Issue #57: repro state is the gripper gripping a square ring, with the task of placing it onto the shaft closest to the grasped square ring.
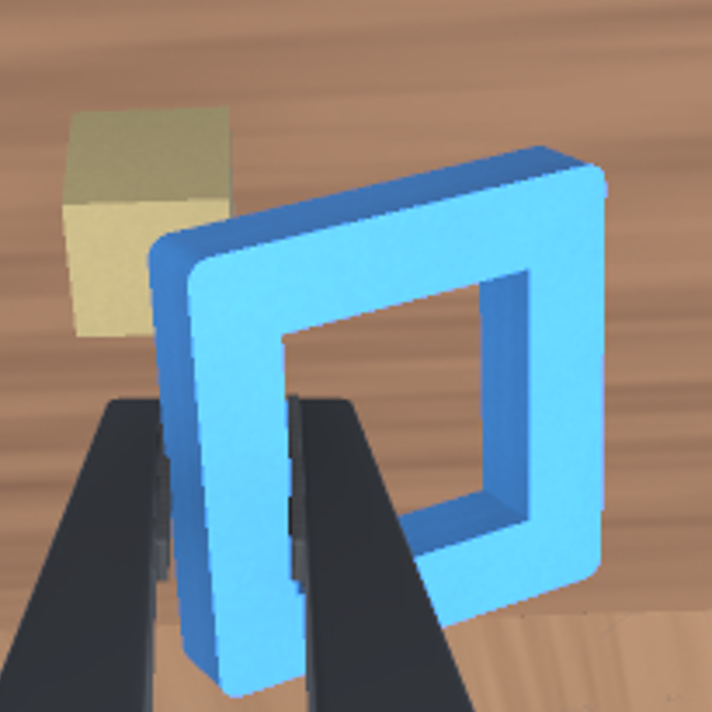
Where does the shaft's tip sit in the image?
(150, 270)
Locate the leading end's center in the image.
(367, 403)
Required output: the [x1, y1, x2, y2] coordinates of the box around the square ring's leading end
[144, 140, 553, 664]
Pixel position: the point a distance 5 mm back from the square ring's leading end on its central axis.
(397, 423)
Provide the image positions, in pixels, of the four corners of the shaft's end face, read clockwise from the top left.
(61, 205), (228, 199), (235, 332), (76, 337)
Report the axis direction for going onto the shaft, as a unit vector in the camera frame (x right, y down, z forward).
[0.00, -0.65, 0.76]
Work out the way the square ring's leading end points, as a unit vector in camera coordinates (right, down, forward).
[-0.46, -0.35, 0.82]
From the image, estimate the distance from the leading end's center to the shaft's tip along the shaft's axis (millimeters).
22 mm
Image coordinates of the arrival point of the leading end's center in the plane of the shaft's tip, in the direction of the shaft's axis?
(355, 258)
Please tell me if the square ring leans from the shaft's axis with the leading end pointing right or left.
Left
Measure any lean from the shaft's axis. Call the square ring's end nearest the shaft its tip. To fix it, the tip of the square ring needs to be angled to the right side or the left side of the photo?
It needs to be angled to the right side.
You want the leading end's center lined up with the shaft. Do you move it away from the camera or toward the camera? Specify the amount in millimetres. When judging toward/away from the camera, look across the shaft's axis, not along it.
Away, 1 mm
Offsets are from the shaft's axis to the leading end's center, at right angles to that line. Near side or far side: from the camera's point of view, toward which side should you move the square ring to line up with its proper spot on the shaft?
Far side
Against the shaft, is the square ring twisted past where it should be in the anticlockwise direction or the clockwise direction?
clockwise
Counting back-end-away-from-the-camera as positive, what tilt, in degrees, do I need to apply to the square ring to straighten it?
17 degrees
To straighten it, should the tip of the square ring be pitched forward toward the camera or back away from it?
The tip should be pitched forward toward the camera.
